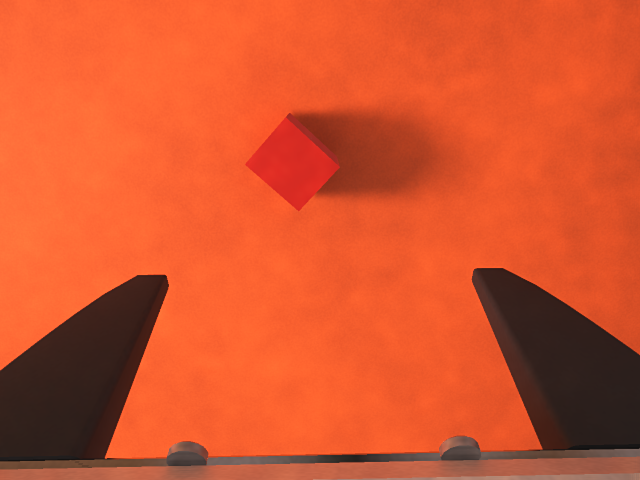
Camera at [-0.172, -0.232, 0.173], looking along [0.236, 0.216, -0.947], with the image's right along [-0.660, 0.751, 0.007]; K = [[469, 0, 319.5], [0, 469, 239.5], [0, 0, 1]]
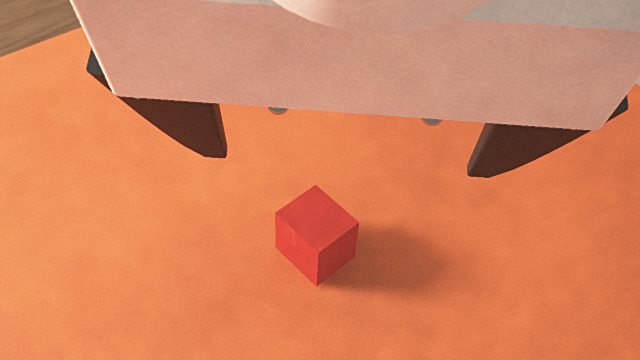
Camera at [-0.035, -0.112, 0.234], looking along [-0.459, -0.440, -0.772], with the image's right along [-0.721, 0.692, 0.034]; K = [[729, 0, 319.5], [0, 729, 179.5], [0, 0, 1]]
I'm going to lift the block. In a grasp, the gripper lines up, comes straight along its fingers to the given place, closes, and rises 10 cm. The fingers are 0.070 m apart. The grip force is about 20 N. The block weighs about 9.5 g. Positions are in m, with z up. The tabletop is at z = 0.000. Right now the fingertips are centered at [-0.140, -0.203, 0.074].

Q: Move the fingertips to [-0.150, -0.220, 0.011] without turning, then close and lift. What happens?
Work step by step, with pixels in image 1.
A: Open fingertips: [199, 157] and [402, 153]
Their height above the table: 0.011 m
Way in: clear.
The fingers overlap it by 0.013 m from their tips.
Width at the pads: 0.030 m
Once gripped, the pads press on it head-on.
Weight: about 9.5 g
Center of mass: [293, 160]
The pads can hold that.
Answer: It's held firmly, and lifts cleanly.
